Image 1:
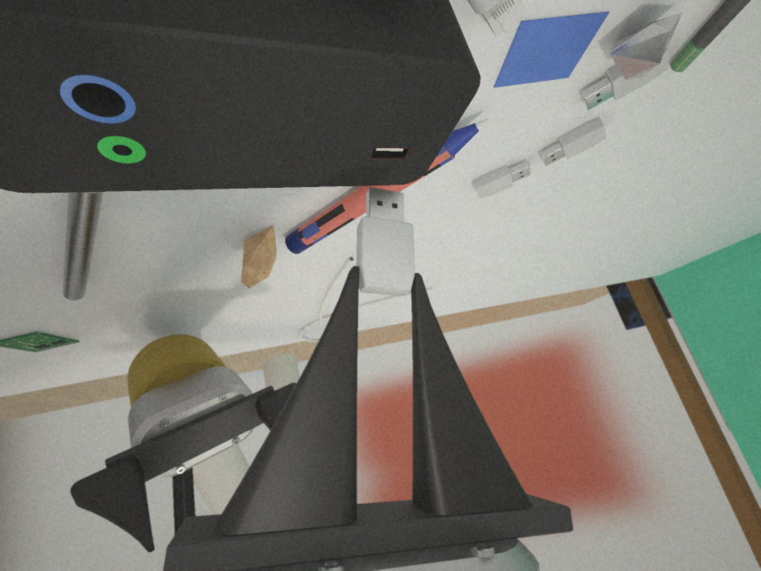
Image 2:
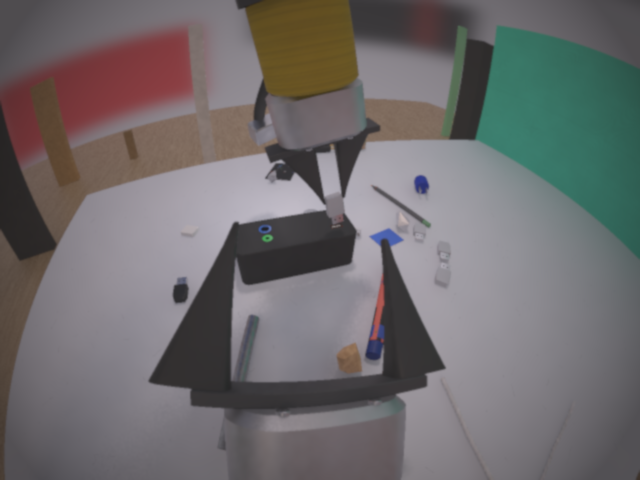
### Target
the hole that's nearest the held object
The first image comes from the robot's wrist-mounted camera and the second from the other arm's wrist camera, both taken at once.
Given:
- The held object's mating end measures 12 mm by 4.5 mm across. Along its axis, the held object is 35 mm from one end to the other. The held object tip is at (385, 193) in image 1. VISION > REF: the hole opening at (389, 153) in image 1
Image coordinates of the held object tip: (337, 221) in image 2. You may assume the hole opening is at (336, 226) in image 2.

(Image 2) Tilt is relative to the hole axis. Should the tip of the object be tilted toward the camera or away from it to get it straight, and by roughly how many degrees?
Toward the camera, 9°
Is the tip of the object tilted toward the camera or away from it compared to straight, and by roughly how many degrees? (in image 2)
Away from the camera, 9°
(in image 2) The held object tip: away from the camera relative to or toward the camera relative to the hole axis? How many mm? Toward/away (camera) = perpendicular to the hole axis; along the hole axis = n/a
Toward, 7.0 mm
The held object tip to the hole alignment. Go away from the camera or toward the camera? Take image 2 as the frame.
Away
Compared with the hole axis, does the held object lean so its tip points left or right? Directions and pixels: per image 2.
Right
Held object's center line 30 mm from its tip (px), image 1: (385, 276)
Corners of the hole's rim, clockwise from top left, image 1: (374, 147), (409, 148), (404, 158), (370, 158)
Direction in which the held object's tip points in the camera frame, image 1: [0.00, -0.94, 0.33]
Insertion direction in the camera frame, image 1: [-0.24, -0.92, 0.31]
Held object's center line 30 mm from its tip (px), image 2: (333, 199)
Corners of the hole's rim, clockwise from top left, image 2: (330, 225), (340, 223), (342, 226), (331, 228)
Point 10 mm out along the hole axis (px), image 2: (337, 218)
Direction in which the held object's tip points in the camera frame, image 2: [0.17, 0.67, 0.72]
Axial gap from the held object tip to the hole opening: 11.1 mm
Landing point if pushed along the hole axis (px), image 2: (336, 230)
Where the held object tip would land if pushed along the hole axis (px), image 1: (377, 165)
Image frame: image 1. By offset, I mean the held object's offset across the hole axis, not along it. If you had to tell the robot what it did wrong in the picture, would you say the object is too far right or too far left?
I'd say it's too far left.
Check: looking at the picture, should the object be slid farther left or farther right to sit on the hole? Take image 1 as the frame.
Farther right
